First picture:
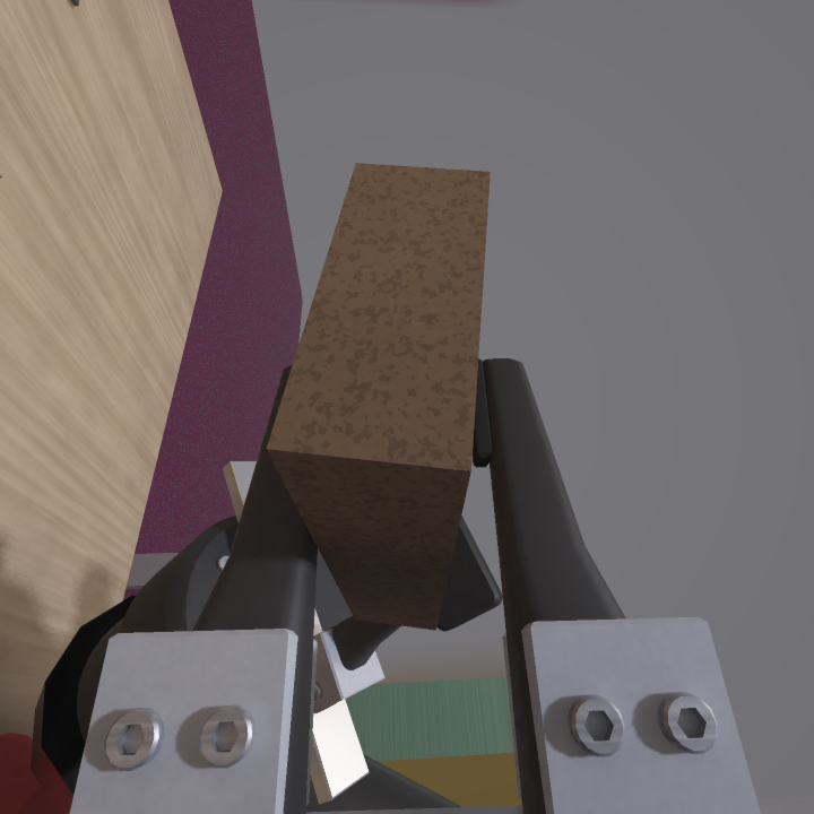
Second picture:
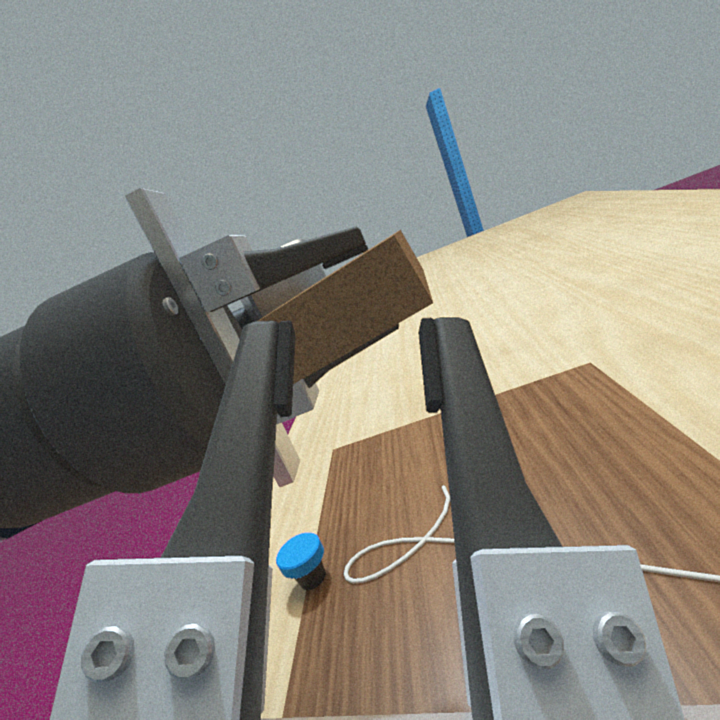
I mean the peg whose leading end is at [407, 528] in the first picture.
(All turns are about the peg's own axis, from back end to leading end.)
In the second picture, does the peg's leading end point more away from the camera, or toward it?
toward
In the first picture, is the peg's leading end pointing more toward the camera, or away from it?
away
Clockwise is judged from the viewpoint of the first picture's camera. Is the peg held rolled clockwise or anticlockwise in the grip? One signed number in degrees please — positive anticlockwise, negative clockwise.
-9
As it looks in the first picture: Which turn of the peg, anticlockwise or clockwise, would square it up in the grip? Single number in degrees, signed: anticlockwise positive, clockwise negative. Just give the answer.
9
